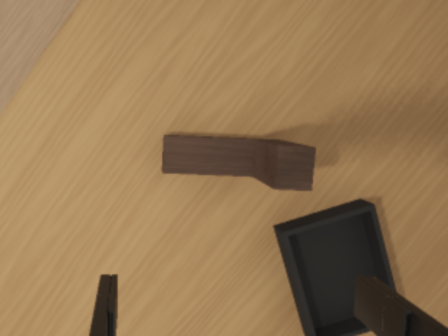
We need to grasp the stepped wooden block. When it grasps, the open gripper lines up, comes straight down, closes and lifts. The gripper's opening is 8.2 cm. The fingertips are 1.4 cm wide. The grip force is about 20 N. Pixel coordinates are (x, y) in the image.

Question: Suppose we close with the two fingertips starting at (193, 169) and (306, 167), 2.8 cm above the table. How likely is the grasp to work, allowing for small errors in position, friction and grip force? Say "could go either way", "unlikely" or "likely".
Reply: likely
